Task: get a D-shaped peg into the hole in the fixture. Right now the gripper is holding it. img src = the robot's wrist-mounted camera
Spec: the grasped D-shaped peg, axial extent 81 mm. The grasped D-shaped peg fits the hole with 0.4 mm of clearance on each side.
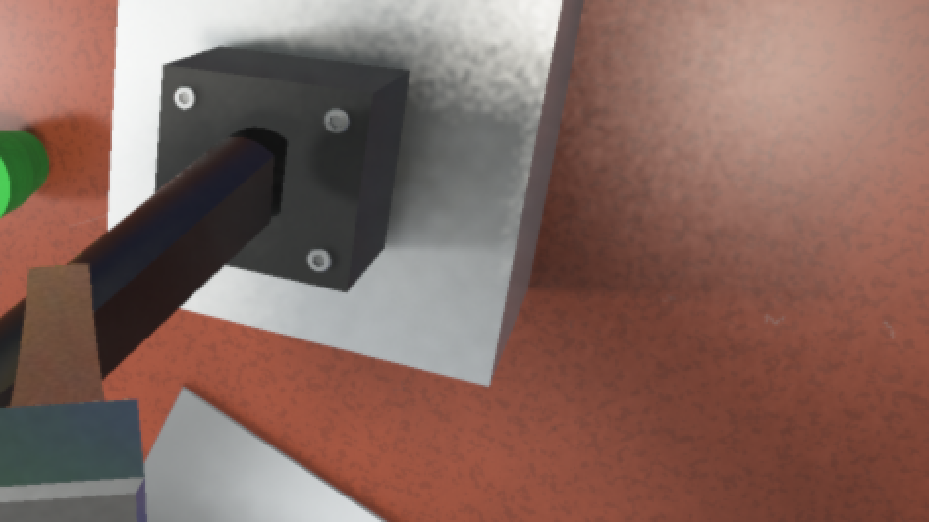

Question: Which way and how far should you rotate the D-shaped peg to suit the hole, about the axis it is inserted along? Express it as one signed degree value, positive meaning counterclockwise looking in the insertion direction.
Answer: +5°

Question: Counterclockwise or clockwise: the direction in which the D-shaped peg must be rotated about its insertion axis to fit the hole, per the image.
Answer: counterclockwise

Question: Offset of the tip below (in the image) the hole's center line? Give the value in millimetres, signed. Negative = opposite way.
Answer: -2.8

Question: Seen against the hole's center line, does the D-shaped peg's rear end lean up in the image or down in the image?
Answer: down

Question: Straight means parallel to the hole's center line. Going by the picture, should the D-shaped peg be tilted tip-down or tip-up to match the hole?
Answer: tip-down
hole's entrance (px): [257, 173]
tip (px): [248, 181]
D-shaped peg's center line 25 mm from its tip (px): [161, 256]
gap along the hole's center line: 15.6 mm
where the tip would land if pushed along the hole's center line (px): [278, 161]
